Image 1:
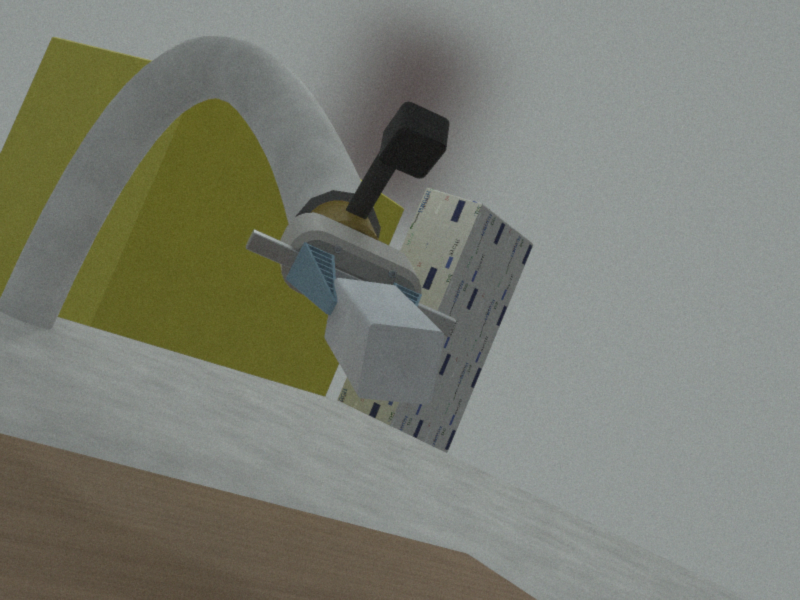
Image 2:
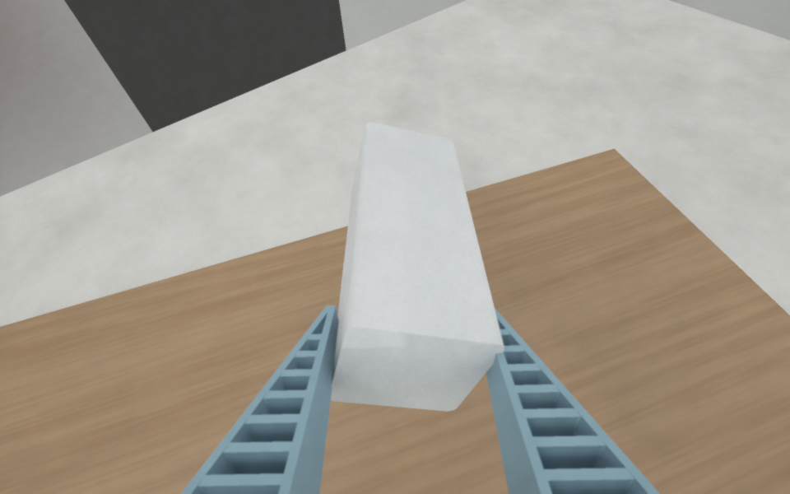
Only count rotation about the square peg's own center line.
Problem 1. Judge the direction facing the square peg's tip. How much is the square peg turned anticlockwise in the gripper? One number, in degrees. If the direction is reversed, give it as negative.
+16
